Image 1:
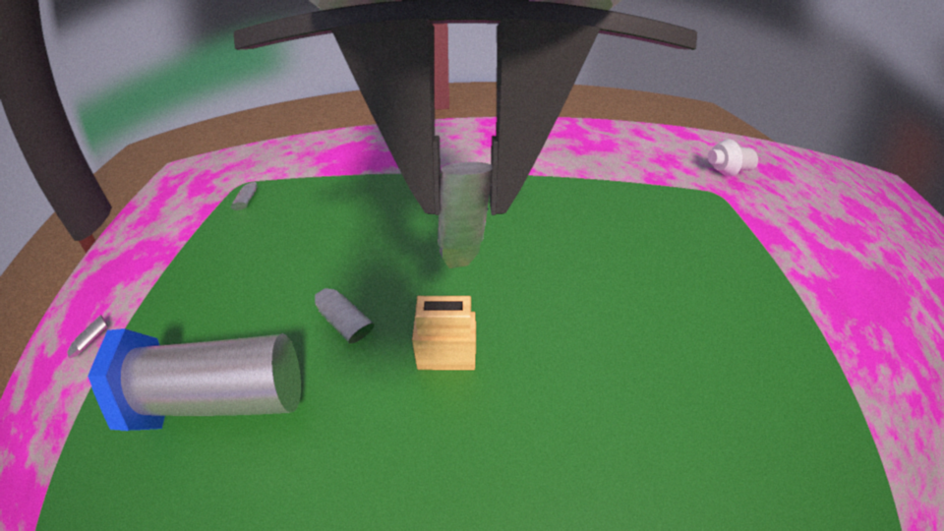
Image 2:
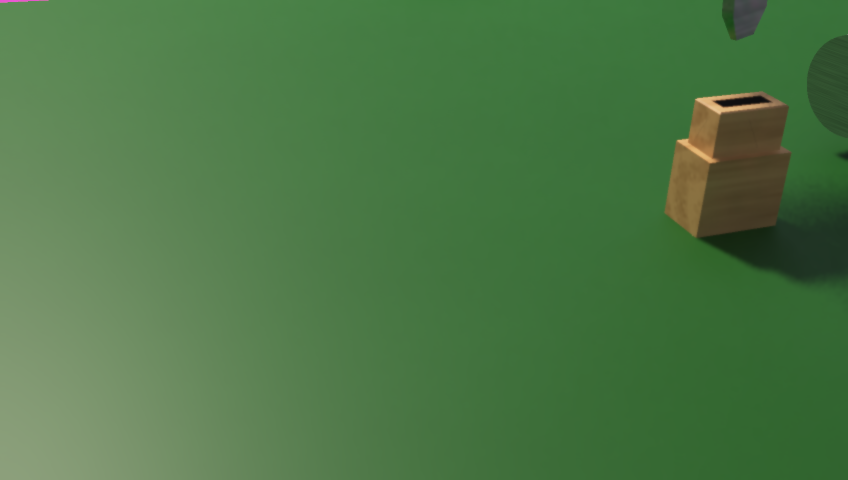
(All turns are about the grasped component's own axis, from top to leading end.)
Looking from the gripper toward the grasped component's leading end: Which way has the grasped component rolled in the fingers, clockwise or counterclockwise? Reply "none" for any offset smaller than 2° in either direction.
Counterclockwise
